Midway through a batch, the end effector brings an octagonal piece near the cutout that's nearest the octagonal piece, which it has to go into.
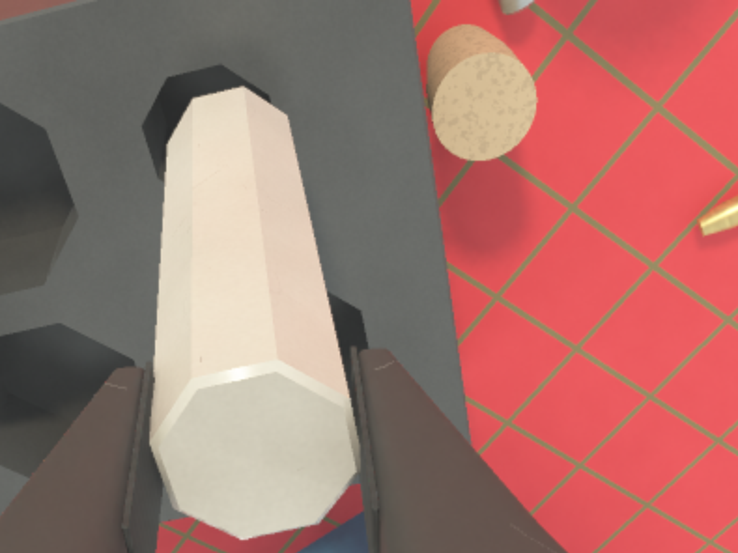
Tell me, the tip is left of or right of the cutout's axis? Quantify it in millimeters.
4 mm right
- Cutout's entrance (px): (212, 138)
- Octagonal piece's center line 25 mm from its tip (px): (237, 201)
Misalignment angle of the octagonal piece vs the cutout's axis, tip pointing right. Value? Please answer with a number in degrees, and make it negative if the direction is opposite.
-2.3
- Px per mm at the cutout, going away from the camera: 4.9
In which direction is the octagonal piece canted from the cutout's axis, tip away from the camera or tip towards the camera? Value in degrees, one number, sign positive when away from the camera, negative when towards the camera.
2.3
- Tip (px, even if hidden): (233, 153)
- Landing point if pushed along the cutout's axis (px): (234, 124)
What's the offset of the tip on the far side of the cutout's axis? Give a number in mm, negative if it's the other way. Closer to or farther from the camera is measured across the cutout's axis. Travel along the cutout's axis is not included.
-3
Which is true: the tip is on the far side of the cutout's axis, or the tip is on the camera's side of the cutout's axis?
Camera's side
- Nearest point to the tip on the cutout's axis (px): (209, 167)
